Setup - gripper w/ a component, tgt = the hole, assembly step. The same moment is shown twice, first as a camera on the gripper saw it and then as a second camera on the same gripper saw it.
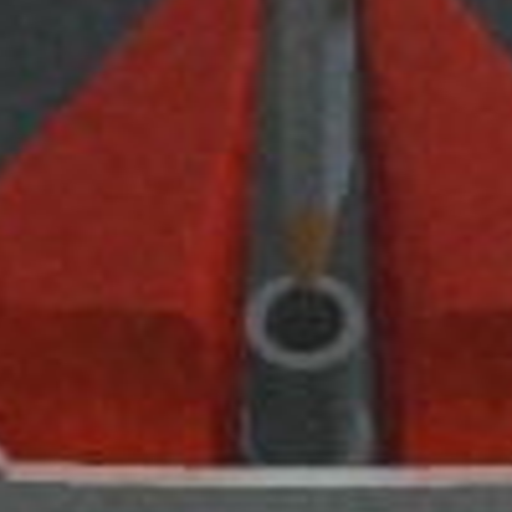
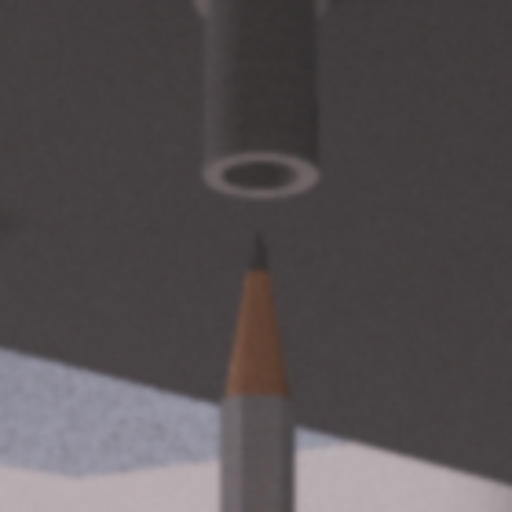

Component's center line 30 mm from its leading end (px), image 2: (258, 444)
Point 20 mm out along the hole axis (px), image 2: (260, 304)
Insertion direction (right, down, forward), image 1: [0.00, 0.76, 0.65]
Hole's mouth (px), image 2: (260, 176)
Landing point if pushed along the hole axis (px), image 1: (306, 358)
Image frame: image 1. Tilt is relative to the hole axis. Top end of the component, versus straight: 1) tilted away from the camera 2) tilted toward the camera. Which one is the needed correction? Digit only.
2
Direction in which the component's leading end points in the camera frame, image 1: [0.00, 0.80, 0.60]
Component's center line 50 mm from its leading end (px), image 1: (306, 25)
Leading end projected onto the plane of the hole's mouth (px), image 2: (258, 158)
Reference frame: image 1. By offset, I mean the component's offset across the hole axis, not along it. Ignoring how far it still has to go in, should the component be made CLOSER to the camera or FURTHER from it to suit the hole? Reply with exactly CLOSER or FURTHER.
FURTHER
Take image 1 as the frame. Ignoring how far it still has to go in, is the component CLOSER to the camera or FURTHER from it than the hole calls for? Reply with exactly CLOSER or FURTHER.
CLOSER
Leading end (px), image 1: (306, 309)
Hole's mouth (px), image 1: (304, 319)
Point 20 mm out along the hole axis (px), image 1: (304, 231)
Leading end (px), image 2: (258, 233)
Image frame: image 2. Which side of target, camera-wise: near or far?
Near.
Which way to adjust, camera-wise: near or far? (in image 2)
Far.
